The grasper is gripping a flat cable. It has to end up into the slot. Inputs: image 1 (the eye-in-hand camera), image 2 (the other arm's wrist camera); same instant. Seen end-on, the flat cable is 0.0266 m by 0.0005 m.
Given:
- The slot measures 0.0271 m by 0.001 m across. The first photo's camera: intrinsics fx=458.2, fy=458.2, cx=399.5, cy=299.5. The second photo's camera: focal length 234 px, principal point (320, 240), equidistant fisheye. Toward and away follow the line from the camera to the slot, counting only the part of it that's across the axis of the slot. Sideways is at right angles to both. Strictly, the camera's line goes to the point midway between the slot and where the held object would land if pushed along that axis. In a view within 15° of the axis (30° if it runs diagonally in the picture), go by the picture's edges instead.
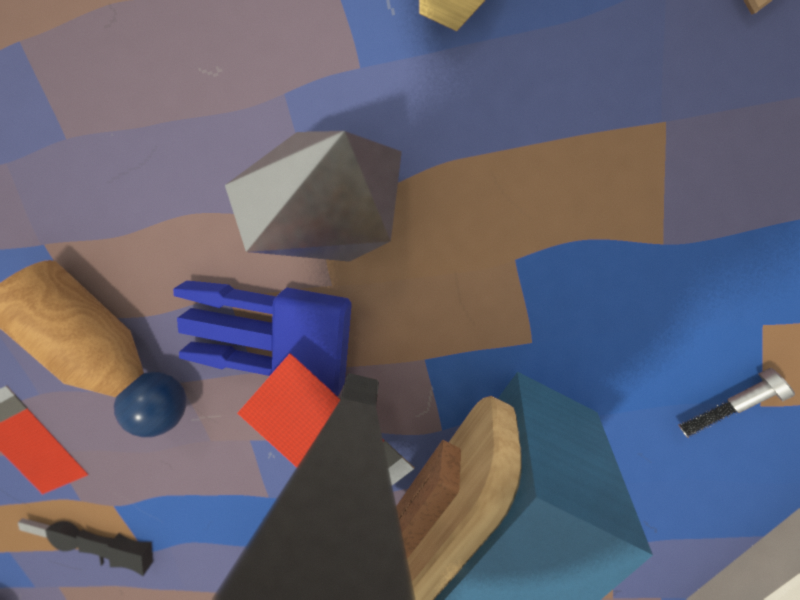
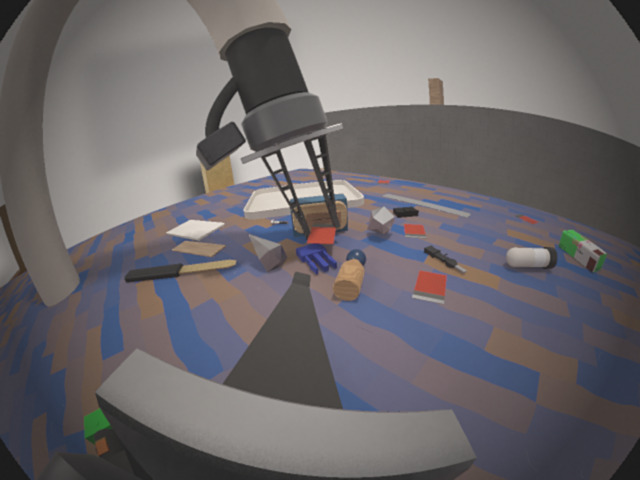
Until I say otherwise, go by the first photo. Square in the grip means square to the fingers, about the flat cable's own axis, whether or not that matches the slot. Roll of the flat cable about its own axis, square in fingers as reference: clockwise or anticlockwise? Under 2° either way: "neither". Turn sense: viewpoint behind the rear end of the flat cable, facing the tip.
Clockwise

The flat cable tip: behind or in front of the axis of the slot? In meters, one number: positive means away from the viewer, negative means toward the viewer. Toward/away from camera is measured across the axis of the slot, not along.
0.002

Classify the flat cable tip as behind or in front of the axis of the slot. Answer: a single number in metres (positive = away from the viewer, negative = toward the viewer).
0.002

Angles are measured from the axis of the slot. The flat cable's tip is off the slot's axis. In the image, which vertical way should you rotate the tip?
Up

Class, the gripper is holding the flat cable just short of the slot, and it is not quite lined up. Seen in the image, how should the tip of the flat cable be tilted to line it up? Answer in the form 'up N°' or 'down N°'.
up 15°

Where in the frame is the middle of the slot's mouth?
(404, 511)

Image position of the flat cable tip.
(380, 493)

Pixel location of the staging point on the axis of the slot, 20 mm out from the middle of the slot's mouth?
(333, 476)

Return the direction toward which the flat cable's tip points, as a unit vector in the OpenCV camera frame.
[0.73, 0.68, 0.04]

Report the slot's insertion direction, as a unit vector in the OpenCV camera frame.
[0.89, 0.45, 0.05]

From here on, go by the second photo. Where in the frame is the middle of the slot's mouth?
(323, 219)

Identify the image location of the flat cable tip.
(324, 223)

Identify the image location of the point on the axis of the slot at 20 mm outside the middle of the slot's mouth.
(326, 225)

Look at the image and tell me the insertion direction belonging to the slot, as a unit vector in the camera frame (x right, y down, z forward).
[-0.10, -0.43, 0.90]

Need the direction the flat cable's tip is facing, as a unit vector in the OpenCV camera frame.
[0.14, -0.55, 0.82]

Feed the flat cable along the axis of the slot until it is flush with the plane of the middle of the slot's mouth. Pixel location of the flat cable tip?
(324, 220)

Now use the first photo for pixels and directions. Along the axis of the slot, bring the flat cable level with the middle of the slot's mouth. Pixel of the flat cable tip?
(404, 505)

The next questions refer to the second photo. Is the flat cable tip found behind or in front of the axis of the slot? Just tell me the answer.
Behind
